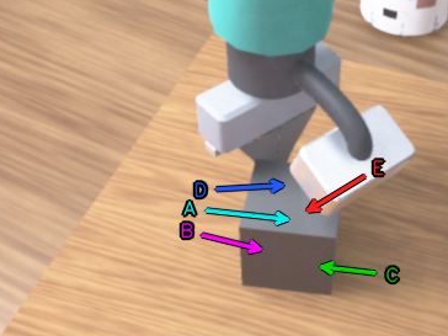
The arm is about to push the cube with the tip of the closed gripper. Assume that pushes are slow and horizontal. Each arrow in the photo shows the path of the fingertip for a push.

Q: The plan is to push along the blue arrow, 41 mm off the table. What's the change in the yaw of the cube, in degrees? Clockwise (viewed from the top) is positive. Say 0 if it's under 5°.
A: 28

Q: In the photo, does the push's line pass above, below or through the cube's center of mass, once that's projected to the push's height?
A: Above it

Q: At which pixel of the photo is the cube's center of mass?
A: (293, 226)

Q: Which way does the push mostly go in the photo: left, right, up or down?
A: right

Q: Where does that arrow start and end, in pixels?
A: From (216, 189) to (282, 185)
